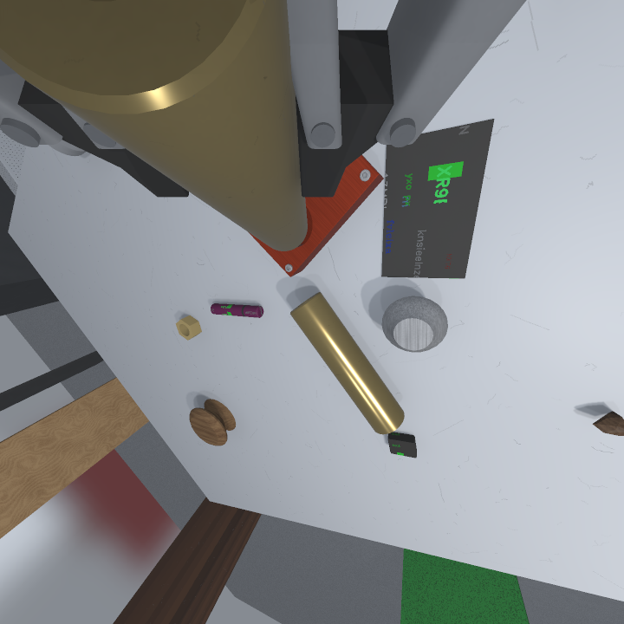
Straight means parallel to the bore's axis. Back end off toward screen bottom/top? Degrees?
Toward screen top, 13°
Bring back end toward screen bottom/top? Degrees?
Toward screen bottom, 13°
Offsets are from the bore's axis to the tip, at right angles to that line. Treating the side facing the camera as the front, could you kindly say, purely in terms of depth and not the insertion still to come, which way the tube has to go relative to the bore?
Toward the back
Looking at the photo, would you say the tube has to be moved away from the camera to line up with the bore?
Yes
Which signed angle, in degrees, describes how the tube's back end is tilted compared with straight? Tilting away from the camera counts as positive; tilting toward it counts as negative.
-25°
